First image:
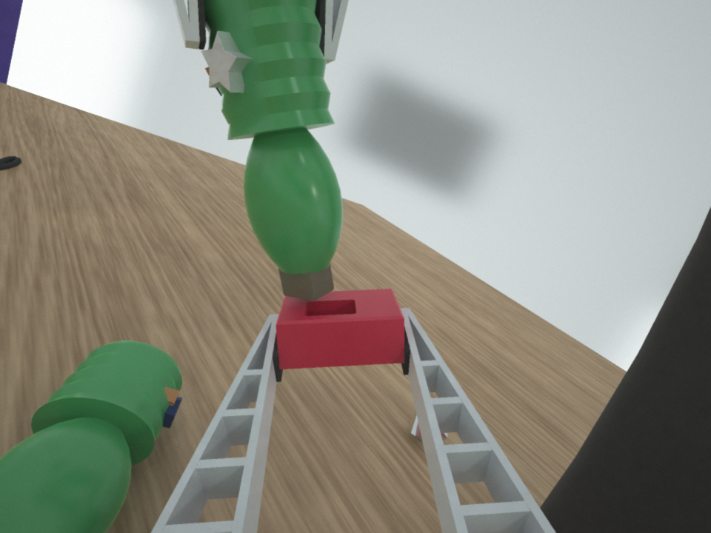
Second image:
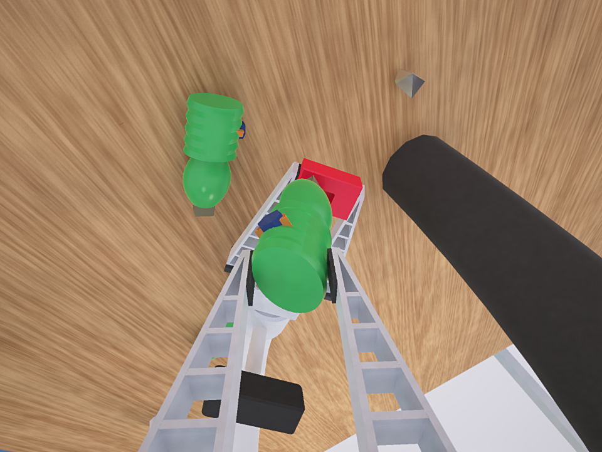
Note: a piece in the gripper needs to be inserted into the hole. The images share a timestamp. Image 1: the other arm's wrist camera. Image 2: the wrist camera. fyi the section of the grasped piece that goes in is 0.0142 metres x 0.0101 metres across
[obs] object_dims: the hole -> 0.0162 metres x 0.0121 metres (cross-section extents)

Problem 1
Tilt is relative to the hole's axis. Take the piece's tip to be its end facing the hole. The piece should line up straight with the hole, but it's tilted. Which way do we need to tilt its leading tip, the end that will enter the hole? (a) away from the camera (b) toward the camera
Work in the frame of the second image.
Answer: b
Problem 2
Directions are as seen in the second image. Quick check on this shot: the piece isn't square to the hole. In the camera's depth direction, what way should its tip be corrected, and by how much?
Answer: Toward the camera, 2.5°
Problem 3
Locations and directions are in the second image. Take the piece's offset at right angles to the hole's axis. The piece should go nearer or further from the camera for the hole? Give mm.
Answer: Further, 8 mm.
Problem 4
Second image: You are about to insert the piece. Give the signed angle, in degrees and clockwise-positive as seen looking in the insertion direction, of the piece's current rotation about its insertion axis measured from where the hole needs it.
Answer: +39.4°
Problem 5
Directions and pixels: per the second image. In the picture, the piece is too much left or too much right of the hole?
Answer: Too much left
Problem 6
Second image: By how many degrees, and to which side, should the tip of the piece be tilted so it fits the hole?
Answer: 5.6° to the left
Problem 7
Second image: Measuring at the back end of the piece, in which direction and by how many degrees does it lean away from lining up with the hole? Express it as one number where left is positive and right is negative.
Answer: +5.6°
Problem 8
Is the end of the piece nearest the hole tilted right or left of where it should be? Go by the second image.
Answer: right
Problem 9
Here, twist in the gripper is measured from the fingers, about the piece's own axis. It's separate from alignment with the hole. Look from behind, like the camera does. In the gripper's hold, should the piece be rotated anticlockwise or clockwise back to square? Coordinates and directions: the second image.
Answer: It should be rotated clockwise by 31.2 degrees.
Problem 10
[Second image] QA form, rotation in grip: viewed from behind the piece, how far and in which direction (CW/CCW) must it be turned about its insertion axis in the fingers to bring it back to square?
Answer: 31.2° CW
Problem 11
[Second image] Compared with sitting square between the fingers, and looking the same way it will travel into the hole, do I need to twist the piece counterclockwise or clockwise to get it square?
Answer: clockwise
